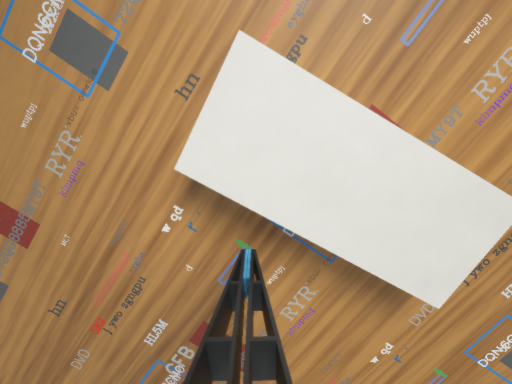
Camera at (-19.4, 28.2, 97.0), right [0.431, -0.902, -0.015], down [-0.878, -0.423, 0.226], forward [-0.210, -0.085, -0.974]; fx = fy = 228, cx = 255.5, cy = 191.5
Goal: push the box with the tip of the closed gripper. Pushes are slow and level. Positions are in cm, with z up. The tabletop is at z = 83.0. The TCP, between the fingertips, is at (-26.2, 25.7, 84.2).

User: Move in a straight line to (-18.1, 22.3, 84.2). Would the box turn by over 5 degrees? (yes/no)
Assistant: no

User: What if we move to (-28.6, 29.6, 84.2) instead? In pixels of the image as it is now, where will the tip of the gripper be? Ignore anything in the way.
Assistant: (177, 265)
